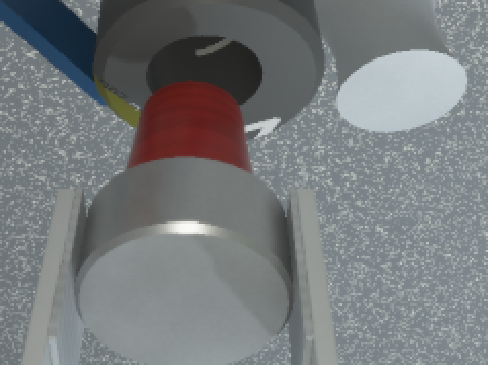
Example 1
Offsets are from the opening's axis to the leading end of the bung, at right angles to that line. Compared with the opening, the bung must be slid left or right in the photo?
Right
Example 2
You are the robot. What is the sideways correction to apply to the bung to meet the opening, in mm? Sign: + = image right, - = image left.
+3.0 mm
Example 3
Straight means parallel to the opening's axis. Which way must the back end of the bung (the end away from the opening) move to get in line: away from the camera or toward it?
Away from the camera
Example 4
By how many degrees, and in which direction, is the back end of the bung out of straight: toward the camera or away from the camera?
9°, toward the camera
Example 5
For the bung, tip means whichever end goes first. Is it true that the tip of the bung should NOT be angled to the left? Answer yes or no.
no
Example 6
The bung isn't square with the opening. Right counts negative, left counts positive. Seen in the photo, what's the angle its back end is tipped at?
2°
